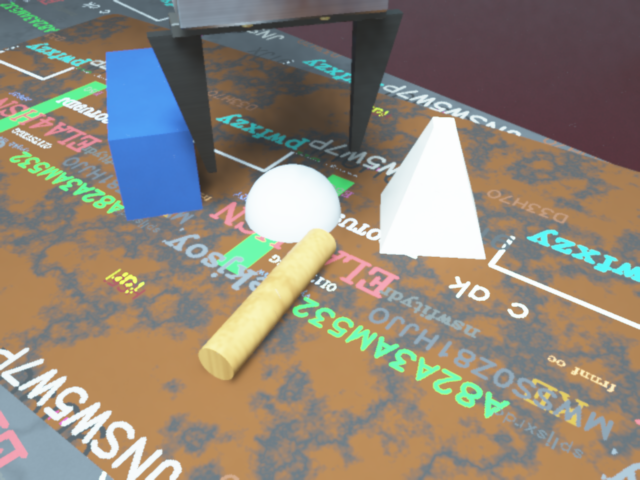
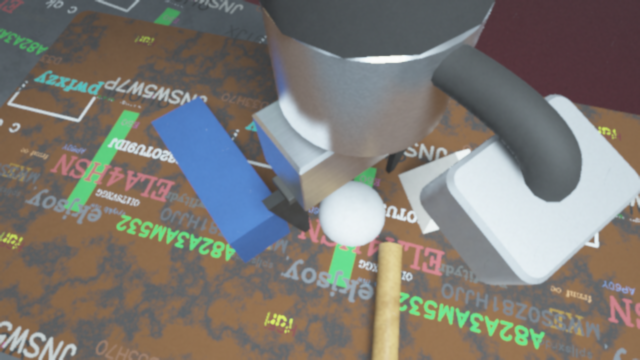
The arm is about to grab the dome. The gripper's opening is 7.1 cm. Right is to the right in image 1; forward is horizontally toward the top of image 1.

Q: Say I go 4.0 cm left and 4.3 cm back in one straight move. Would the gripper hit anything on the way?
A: No.
